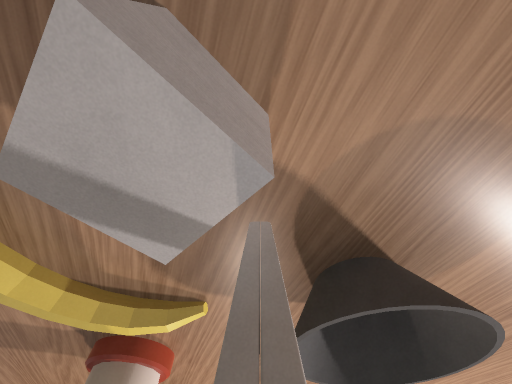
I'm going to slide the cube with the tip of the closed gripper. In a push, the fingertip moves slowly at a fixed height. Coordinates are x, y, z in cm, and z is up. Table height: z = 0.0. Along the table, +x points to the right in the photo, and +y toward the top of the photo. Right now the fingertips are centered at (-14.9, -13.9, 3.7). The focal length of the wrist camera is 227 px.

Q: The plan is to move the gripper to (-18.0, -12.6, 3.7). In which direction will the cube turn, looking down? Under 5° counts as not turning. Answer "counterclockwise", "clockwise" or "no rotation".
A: clockwise
